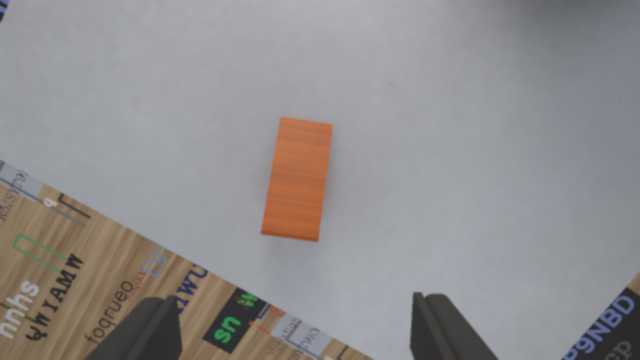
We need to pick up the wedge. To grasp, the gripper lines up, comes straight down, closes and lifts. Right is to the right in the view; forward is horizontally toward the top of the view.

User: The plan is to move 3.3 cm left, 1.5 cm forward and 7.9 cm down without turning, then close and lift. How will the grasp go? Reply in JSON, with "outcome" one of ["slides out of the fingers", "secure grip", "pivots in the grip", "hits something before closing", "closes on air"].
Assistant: {"outcome": "hits something before closing"}

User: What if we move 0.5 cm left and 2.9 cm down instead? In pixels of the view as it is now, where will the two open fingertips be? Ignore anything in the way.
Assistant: (196, 268) and (375, 266)

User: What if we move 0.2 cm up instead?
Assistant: (177, 327) and (412, 324)
